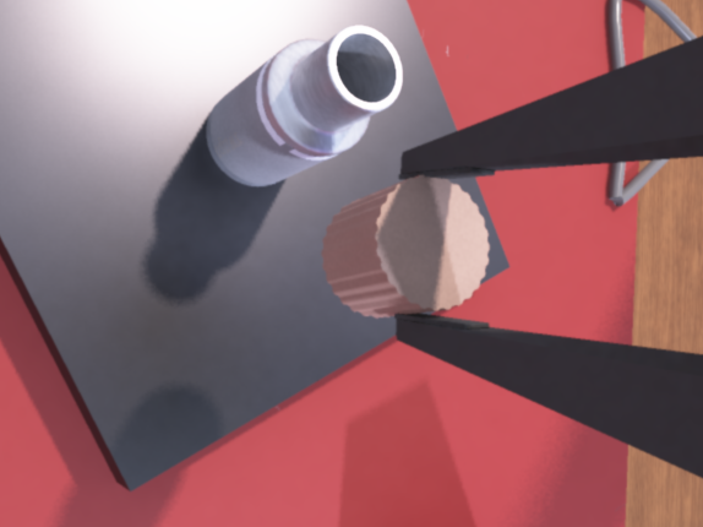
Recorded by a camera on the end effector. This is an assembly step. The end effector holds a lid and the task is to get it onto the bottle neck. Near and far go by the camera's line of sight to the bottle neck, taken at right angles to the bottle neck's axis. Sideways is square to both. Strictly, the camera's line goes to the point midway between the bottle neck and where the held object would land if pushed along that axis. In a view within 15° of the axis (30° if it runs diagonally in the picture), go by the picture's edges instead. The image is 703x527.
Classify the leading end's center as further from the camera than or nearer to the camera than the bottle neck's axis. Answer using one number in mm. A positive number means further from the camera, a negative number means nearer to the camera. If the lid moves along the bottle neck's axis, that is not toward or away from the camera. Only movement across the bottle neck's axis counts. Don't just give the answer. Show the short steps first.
Leading end at (376, 257), bottle neck at (367, 67)
Gap along the axis ≈ 2.5 mm
Pushed straight on, it lands at (370, 258)
Its miss has a component of 68.4 px nearer to the camera
Scale that way ≈ 3.87 px/mm
Offset = 68.4 / 3.87 = 17.7 mm
Answer: -17.7

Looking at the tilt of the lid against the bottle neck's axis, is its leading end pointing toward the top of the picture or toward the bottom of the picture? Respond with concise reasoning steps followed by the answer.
Leading end at (376, 257)
20 mm back along its center line: (428, 244)
If it were straight, that would be at (430, 246)
The difference has a component of 3.8 px toward the top of the picture
At about 5.25 px/mm, that's 3.8 / 5.25 = 0.7 mm
Its rear end leans asin(0.7 / 20) = 2° that way, so its leading end points toward the bottom of the picture
Answer: Down

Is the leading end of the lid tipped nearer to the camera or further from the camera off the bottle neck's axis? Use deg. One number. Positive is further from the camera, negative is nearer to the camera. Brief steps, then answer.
If it were straight, the lid would be seen about 32° from end-on
It's seen about 31° from end-on
Its rear end leans 32 - 31 = 1° nearer to the camera, so its leading end points further from the camera
Answer: +1
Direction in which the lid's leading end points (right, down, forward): [-0.51, 0.09, 0.86]
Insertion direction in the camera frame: [-0.53, 0.07, 0.84]
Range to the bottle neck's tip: 17.0 cm
